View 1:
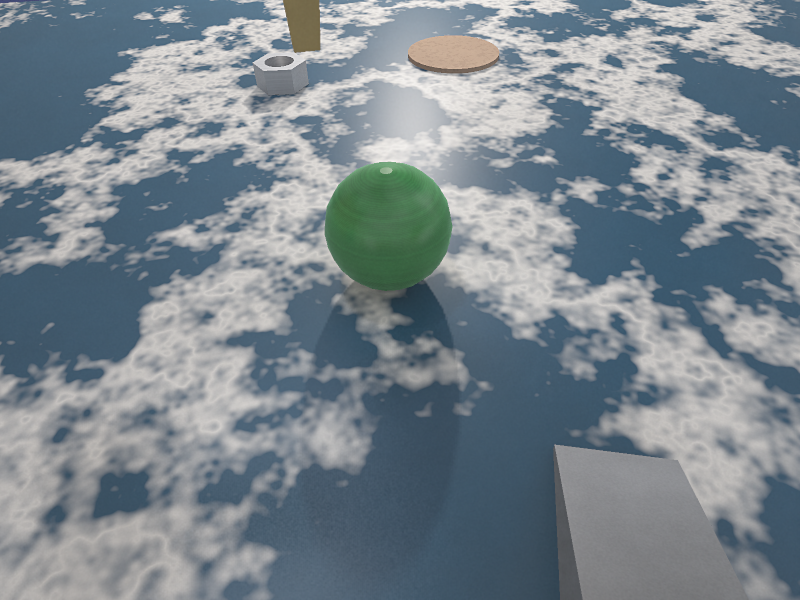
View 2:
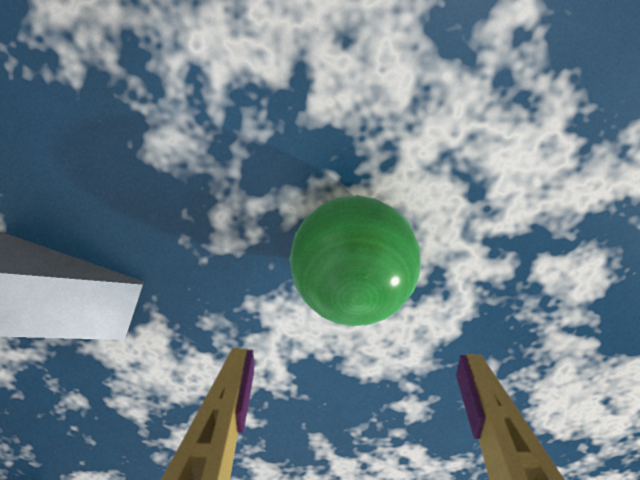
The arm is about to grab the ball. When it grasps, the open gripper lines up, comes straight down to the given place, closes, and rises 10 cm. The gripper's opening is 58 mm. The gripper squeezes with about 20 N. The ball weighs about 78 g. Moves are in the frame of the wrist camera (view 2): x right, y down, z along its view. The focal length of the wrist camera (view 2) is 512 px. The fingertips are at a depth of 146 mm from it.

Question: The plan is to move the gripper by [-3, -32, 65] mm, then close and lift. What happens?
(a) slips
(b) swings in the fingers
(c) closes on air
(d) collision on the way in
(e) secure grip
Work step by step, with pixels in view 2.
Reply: Open fingertips: [266, 244] and [406, 247]
Their height above the table: 60 mm
Way in: clear.
Between the pads: nothing. They close 6 mm short of it.
Answer: c

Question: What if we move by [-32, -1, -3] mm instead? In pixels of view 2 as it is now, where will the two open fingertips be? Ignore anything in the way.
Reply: [137, 356] and [344, 362]

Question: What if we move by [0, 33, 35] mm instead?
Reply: [266, 428] and [430, 432]

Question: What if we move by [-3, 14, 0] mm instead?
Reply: [243, 408] and [446, 413]

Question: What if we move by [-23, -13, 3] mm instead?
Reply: [176, 313] and [375, 318]

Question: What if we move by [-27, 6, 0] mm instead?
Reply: [158, 381] and [361, 386]

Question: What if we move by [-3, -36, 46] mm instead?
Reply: [262, 235] and [416, 239]
